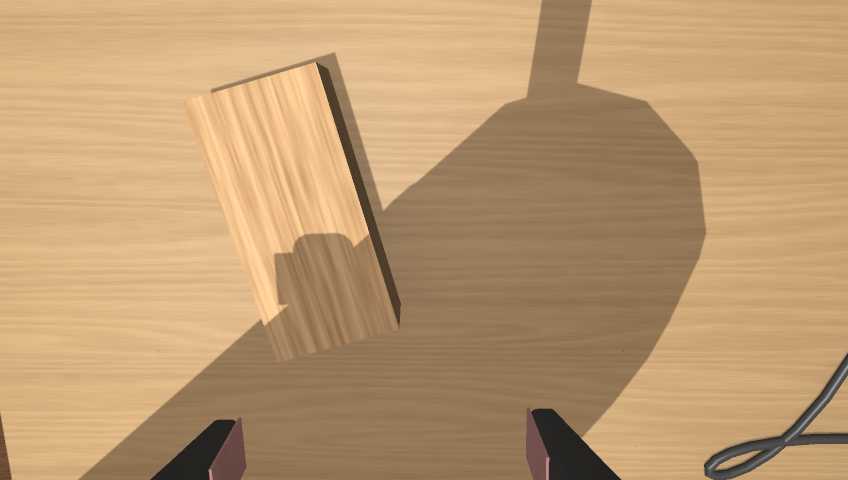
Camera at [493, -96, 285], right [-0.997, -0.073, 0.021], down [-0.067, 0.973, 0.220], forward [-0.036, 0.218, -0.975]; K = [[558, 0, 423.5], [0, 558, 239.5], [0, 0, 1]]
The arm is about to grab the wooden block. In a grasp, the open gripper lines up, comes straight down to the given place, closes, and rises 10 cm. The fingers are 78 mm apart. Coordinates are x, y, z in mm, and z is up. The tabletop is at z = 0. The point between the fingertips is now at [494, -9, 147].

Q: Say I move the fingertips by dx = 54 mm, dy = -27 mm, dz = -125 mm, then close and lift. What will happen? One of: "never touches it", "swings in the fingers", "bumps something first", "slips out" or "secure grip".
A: bumps something first

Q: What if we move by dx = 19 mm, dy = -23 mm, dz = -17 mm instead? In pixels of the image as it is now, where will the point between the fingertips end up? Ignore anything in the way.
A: [329, 332]

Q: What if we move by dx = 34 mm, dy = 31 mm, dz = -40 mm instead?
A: [289, 445]

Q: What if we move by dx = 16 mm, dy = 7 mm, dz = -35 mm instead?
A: [343, 393]

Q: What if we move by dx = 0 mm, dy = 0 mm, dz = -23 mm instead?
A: [389, 395]

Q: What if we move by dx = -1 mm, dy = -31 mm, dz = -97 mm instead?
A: [402, 246]
